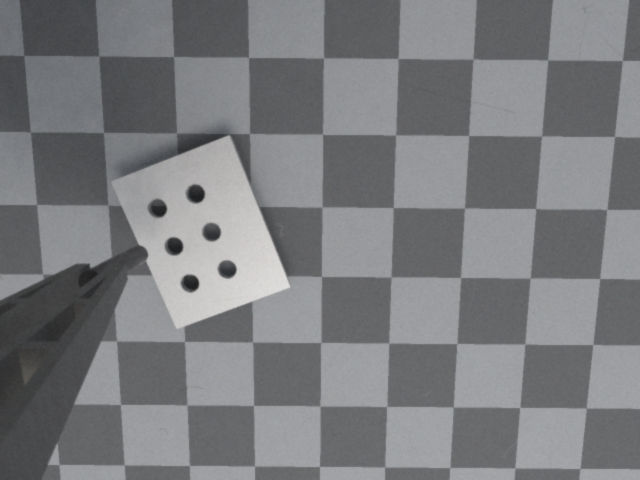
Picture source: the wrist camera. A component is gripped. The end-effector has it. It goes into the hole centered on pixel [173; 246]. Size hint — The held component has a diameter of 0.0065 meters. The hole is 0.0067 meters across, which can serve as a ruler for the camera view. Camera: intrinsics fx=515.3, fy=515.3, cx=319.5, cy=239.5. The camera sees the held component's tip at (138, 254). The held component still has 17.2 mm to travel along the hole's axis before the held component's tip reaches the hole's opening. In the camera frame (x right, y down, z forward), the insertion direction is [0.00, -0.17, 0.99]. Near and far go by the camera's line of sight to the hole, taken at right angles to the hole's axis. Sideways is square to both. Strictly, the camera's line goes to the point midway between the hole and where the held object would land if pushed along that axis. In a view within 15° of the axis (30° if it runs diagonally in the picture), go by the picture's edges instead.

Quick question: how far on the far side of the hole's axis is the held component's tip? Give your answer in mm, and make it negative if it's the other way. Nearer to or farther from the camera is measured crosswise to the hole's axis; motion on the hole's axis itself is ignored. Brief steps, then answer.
Leading end at (138, 254), hole at (173, 246)
Gap along the axis ≈ 17.2 mm
Pushed straight in, it lands at (154, 245)
Its miss has a component of 15.1 px away from the camera
Scale that way ≈ 2.66 px/mm
Offset = 15.1 / 2.66 = 5.7 mm
=> 5.7
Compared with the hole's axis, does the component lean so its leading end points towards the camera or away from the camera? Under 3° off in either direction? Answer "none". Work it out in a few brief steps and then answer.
If it were straight, the component would be seen about 22° from end-on
It's seen about 22° from end-on
Its rear end leans 22 - 22 = 0°
=> none
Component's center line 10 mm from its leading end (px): (127, 260)
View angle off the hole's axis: 19°
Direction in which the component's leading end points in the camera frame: [0.00, -0.17, 0.99]
